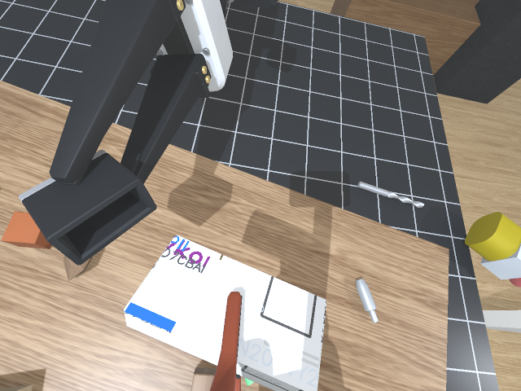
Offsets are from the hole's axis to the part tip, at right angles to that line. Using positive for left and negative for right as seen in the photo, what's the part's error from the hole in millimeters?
+2.1 mm
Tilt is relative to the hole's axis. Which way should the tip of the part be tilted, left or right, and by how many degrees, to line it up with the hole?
Right, 21 degrees
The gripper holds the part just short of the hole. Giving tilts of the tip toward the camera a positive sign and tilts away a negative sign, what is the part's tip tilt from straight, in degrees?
+22°
